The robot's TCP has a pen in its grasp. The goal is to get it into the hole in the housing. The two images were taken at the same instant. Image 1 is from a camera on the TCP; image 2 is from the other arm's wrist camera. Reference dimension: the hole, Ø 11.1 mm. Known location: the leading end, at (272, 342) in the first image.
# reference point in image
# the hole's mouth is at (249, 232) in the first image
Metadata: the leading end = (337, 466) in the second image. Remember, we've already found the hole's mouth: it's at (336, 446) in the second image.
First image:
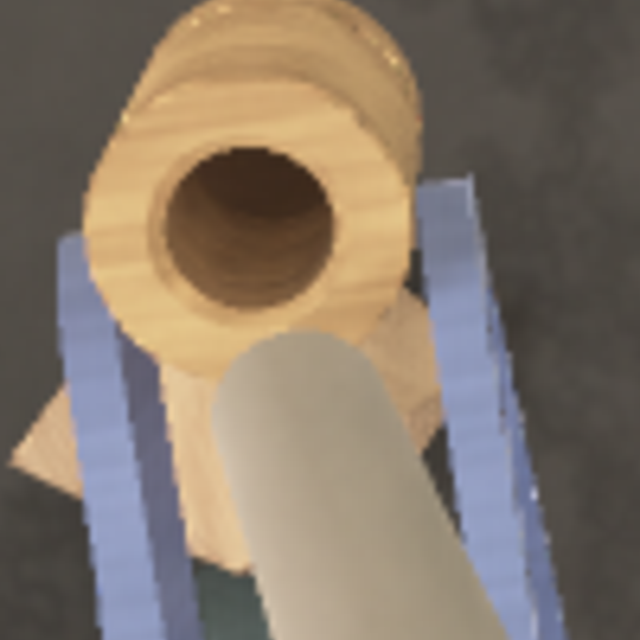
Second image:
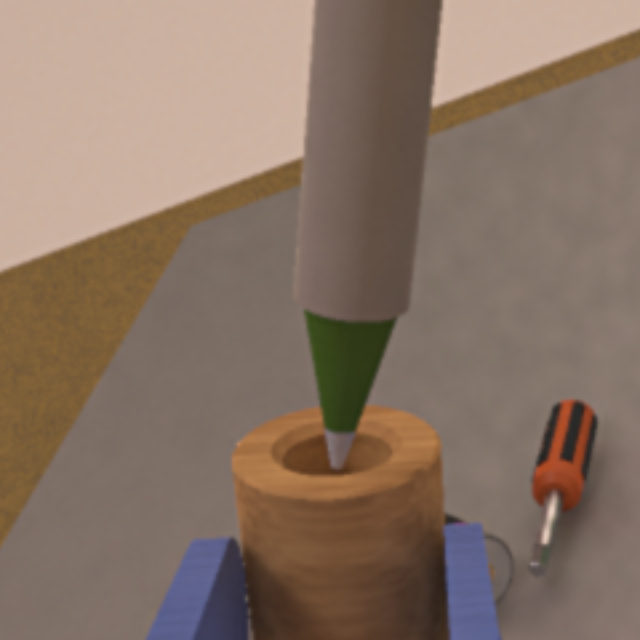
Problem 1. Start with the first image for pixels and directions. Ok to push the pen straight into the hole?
Not yet. Swing the pen's tail end 8.9 degrees to the left, pivoting on its leading end. Move the pen 1 mm to the left and 7 mm toward the top of the picture. Then slide it straight in.
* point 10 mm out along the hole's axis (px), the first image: (238, 270)
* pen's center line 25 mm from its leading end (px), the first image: (314, 450)
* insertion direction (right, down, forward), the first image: [-0.14, -0.24, 0.96]
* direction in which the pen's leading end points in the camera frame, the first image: [-0.29, -0.23, 0.93]
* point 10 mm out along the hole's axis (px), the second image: (329, 355)
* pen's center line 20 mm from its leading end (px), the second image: (354, 271)
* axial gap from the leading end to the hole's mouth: 1 mm
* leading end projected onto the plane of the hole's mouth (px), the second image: (338, 479)
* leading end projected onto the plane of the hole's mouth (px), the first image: (273, 336)
